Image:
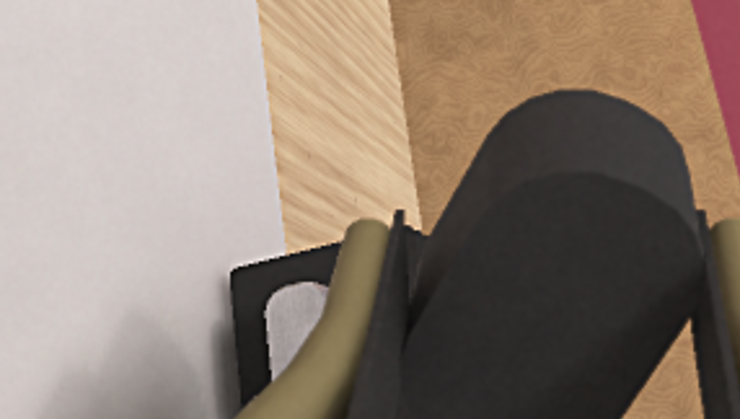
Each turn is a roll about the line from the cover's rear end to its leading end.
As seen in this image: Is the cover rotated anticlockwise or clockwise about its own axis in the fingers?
Clockwise
